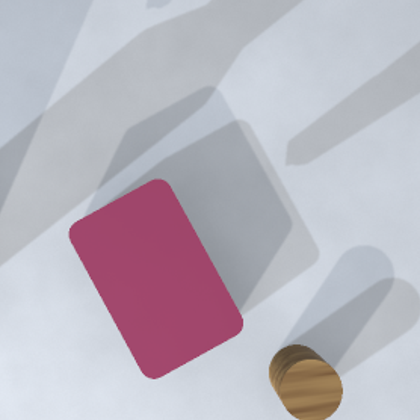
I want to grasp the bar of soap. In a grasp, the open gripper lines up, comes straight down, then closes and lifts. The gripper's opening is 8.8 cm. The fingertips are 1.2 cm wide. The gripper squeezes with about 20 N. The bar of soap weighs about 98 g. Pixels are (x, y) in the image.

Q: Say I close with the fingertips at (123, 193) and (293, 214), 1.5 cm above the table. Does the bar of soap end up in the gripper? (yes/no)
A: no
